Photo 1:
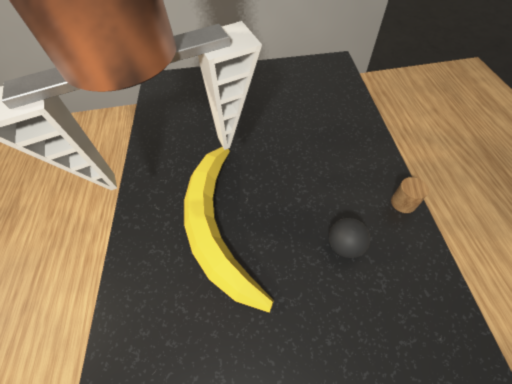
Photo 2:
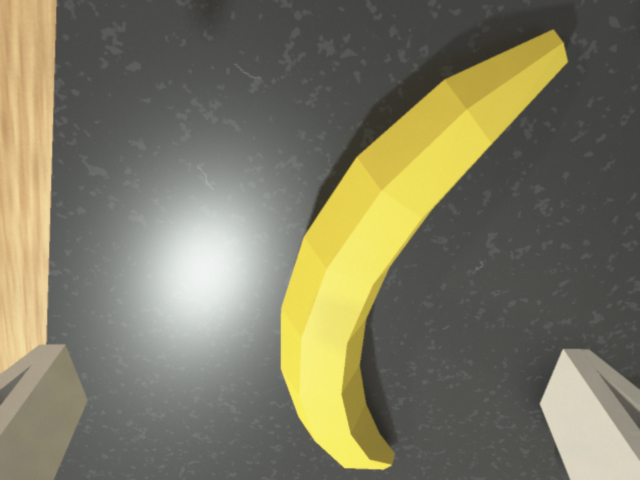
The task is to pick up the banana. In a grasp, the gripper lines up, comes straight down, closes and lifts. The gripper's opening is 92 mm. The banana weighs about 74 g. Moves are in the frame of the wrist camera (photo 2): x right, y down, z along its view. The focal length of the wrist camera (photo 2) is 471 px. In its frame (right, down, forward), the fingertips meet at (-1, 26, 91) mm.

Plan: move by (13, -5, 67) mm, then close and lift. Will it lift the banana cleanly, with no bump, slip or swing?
Yes.
